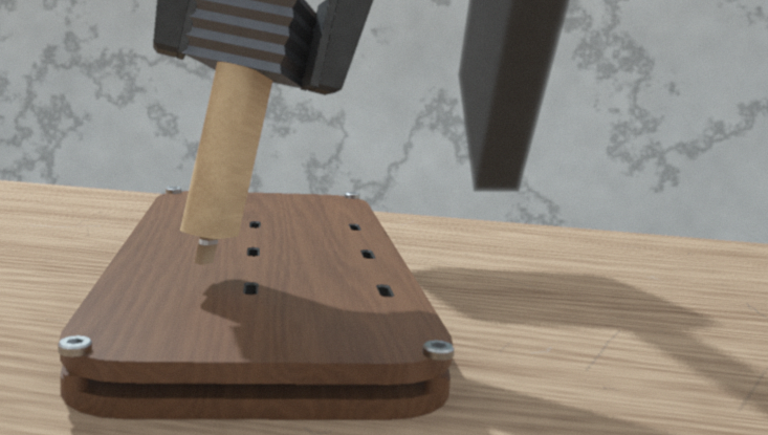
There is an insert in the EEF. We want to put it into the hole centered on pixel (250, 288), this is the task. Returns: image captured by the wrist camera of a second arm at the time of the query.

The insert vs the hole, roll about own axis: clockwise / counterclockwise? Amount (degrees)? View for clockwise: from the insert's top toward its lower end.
Clockwise, 16.4°
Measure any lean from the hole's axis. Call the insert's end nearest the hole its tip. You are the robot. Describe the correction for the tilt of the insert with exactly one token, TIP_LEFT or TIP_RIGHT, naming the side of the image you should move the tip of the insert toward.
TIP_RIGHT
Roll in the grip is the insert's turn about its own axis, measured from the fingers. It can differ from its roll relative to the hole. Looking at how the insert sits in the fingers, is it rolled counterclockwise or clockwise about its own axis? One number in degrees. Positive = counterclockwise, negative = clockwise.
-23.4
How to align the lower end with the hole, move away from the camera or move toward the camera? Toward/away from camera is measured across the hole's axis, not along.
Toward
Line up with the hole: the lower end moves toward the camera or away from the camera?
Toward
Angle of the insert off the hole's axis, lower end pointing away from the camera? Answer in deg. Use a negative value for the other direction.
-7.5
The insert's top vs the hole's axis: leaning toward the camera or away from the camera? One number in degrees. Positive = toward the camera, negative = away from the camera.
-7.5
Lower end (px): (203, 262)
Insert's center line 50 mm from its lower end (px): (244, 79)
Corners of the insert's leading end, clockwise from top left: (193, 262), (205, 260), (213, 262), (201, 265)
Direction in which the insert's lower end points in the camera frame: [-0.22, 0.97, 0.03]
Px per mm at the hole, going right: 3.8
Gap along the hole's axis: 6.0 mm
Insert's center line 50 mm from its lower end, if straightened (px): (206, 73)
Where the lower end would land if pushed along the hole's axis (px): (203, 284)
